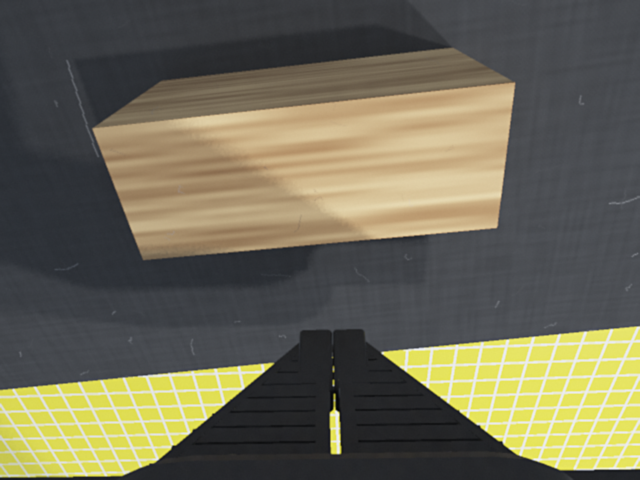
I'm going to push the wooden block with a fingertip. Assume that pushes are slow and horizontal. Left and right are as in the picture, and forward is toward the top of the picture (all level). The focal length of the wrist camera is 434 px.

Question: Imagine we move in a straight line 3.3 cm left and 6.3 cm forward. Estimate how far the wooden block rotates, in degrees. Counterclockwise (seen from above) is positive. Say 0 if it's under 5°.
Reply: -36

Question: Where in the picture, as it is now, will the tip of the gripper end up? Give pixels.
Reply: [171, 112]

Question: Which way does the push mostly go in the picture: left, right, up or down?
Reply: up
